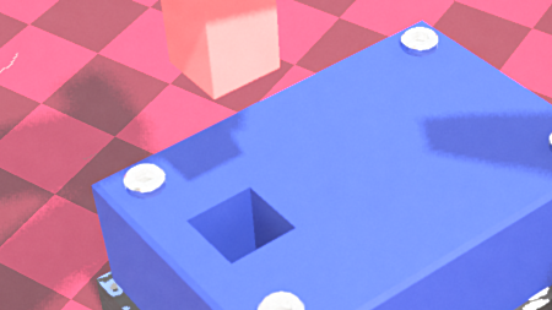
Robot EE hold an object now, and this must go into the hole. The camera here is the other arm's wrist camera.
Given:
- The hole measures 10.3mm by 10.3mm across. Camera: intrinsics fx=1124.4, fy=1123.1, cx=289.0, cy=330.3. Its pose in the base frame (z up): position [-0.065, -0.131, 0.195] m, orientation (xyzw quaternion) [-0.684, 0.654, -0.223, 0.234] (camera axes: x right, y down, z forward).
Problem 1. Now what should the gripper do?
It's lined up and straight, so guide it straight in.
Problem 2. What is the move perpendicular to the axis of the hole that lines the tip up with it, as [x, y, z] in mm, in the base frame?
[-0.1, 0.0, 0.0]
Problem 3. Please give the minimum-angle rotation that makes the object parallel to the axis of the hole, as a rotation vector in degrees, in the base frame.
[0, 0, 0]
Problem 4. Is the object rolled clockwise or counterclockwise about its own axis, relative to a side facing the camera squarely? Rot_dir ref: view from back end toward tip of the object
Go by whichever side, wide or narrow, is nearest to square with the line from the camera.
Counterclockwise
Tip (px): (224, 66)
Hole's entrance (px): (240, 224)
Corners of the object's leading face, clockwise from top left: (169, 63), (234, 33), (280, 68), (214, 100)
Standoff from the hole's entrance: 0.0247 m
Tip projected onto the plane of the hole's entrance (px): (241, 223)
